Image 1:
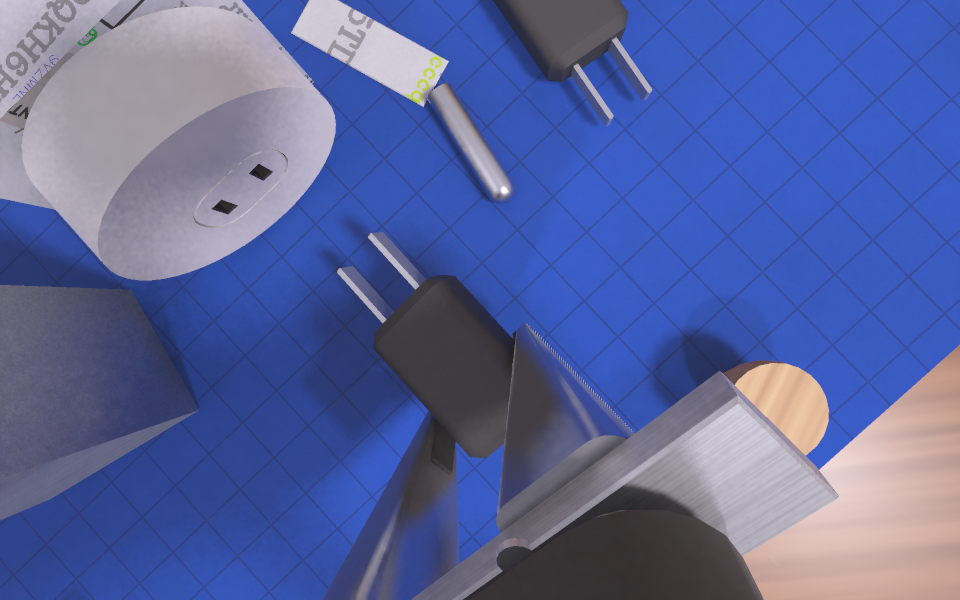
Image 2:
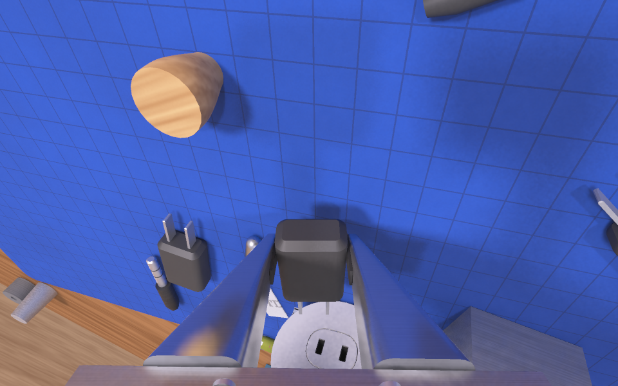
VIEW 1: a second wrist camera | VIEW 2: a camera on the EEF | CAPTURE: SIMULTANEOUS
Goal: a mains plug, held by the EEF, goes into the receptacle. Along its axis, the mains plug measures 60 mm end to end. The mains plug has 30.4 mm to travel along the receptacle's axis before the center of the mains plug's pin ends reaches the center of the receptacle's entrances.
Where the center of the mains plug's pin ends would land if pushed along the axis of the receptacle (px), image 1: (280, 164)
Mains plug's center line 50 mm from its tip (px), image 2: (311, 246)
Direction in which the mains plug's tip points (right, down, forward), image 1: [-0.67, -0.73, 0.08]
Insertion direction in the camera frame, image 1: [-0.68, -0.73, 0.04]
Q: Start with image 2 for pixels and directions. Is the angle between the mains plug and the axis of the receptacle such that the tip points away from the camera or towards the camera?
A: Away
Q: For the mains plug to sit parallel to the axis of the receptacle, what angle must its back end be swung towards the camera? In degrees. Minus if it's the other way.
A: -2
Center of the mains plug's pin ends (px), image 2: (314, 308)
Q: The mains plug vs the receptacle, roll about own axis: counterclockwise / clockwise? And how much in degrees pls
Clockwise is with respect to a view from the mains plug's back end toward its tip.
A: Counterclockwise, 16°
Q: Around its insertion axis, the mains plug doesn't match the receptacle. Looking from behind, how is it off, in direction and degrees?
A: Counter-clockwise by 16°
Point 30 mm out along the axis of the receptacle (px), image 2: (333, 322)
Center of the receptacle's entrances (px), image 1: (243, 189)
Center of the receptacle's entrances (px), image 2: (331, 350)
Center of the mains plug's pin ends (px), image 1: (359, 251)
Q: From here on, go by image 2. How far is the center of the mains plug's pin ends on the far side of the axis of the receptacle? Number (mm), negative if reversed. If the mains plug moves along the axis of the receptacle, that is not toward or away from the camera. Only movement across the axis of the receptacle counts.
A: 6
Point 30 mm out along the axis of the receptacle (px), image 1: (322, 277)
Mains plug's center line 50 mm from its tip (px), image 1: (491, 397)
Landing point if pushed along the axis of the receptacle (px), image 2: (314, 337)
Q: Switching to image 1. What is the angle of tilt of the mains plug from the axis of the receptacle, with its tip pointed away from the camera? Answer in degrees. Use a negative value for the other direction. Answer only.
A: 2
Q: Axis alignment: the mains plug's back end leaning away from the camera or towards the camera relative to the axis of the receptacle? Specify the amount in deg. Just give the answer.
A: Towards, 2°
